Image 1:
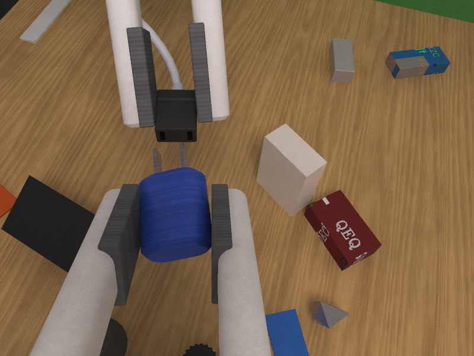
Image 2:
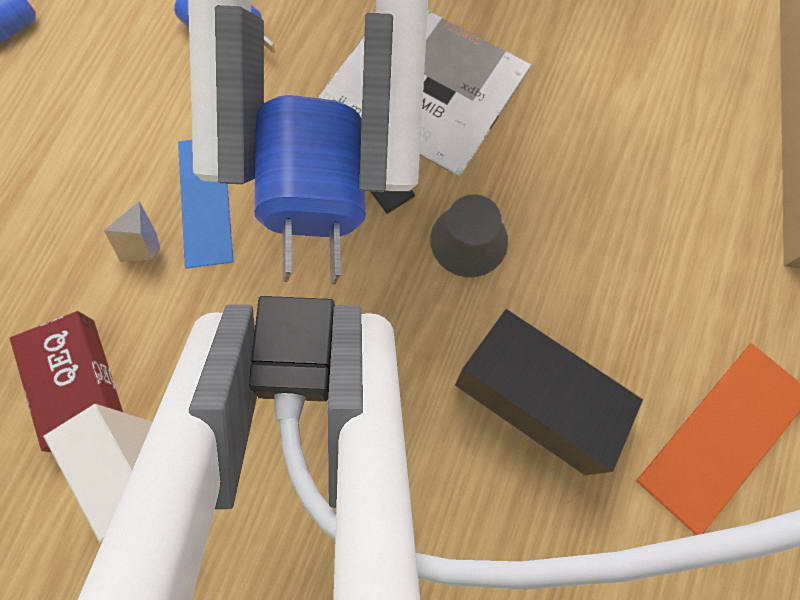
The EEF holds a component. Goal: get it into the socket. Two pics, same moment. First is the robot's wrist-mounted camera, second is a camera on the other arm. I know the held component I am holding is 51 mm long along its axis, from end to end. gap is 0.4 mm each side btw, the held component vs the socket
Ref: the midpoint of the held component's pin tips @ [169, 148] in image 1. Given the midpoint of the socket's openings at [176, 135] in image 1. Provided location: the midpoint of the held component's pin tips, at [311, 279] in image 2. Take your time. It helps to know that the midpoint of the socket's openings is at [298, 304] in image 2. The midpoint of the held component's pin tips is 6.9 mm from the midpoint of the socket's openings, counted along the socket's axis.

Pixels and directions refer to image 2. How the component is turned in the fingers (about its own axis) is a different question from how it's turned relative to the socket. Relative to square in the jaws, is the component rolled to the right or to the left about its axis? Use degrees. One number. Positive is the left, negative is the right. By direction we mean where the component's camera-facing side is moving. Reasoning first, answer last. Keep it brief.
Across its tip, its midline runs from [283, 277] to [338, 280]
Square in the fingers, that would run from [284, 280] to [338, 278]
So it's rolled about 16° to the right
Answer: -16
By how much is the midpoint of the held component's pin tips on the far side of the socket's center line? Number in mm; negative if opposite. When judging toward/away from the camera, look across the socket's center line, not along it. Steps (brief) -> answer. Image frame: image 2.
Image 2: tip at [311, 279], socket at [298, 304]
Image 1: tip at [169, 148], socket at [176, 135]
Let g be the gap along the axis, d the offset away from image 2's camera, and s the offset to the right in image 2
s ≈ 2.6 mm
In image 2 it looks 6.7 mm out along the axis: 0.95 g - 0.32 d = 6.7
In image 1 it looks 5.7 mm out along the axis: 0.83 g + 0.54 d + 0.13 s = 5.7
Solving: g = 6.9 mm, d = -0.6 mm
Answer: -0.6
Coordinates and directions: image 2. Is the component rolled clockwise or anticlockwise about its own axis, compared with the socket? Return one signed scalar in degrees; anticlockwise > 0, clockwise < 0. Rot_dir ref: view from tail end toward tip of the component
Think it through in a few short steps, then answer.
Across its tip, its midline runs from [283, 277] to [338, 280]
Matched to the socket, that would run from [284, 280] to [338, 278]
So it's rolled about 16° anticlockwise
Answer: 16
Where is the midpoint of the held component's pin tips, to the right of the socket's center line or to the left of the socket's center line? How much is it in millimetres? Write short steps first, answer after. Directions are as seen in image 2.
Tip at [311, 279], socket at [298, 304]
Gap along the axis ≈ 6.9 mm
Pushed straight in, it lands at [309, 304]
Its miss has a component of 10.3 px to the right
Scale that way ≈ 3.94 px/mm
Offset = 10.3 / 3.94 = 2.6 mm
Answer: 2.6 mm right
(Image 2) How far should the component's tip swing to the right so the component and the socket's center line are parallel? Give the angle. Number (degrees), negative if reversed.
-6
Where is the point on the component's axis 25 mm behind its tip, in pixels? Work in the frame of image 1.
[173, 197]
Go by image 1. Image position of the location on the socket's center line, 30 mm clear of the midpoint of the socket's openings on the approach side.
[174, 193]
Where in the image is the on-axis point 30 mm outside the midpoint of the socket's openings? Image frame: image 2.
[309, 199]
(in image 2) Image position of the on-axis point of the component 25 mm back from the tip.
[310, 193]
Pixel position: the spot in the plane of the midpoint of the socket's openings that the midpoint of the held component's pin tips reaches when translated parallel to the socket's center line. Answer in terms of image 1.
[170, 135]
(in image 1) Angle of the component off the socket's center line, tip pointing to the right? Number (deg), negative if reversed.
-6
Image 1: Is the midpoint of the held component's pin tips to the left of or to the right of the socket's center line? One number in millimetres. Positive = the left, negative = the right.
2.7
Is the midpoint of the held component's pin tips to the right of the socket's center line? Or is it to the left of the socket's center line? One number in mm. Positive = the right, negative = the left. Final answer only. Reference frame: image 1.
-2.7
